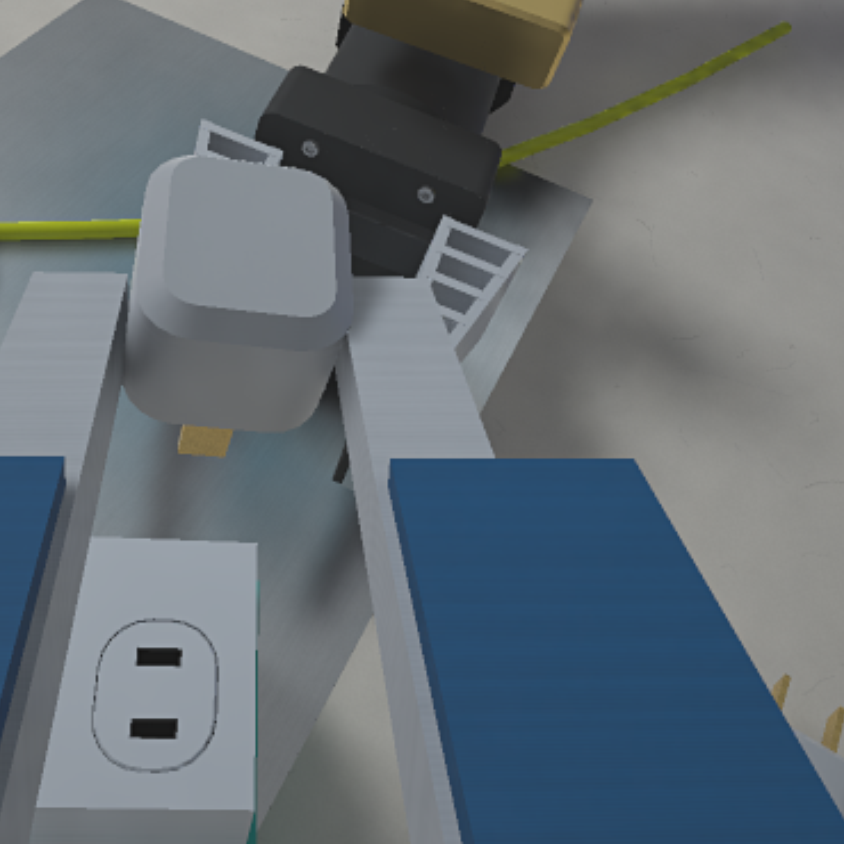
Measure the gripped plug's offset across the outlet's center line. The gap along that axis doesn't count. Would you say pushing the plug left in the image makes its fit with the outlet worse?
No
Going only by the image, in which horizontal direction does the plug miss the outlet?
Rightward
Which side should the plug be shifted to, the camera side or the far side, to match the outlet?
The camera side, 6.2 mm.
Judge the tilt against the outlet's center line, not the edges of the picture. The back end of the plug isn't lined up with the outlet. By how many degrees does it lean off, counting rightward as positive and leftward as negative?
+5°
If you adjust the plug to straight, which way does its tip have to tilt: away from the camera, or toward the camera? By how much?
Toward the camera, 5 degrees
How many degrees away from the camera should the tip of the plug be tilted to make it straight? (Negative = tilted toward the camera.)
-5°
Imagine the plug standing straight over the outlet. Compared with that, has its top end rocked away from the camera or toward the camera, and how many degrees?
Toward the camera, 5 degrees.
